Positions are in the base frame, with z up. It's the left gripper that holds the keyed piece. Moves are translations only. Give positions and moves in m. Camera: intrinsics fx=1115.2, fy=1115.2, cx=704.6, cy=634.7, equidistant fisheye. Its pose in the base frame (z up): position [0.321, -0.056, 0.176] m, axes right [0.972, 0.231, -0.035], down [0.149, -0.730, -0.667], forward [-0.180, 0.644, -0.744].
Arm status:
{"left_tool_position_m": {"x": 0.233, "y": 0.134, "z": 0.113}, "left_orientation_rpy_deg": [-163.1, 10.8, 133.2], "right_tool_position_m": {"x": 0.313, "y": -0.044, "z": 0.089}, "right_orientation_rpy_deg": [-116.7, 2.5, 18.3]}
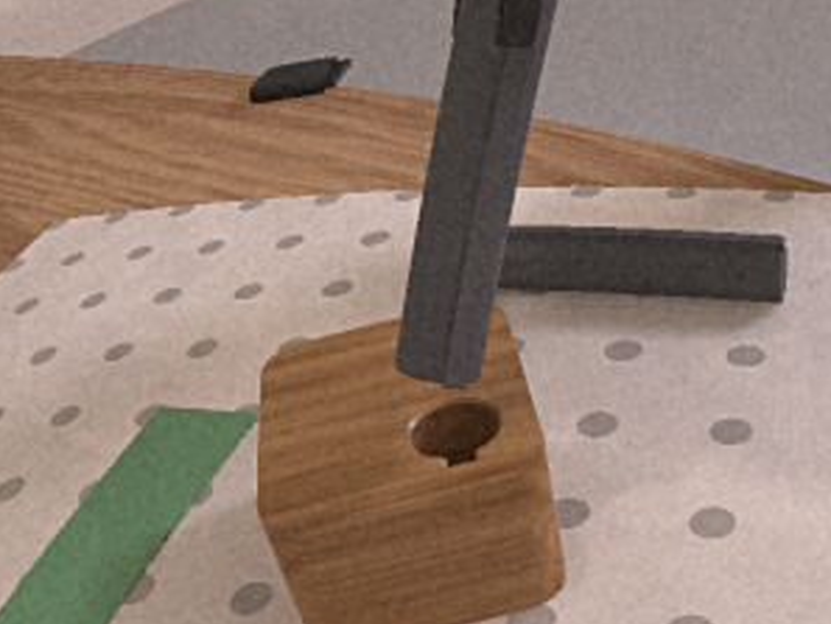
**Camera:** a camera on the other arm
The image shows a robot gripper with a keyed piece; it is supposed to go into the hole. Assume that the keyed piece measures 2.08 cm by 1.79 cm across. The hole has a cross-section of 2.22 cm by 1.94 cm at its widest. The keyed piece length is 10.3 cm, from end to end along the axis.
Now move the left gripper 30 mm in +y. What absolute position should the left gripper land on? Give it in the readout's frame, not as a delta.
{"x": 0.233, "y": 0.164, "z": 0.113}
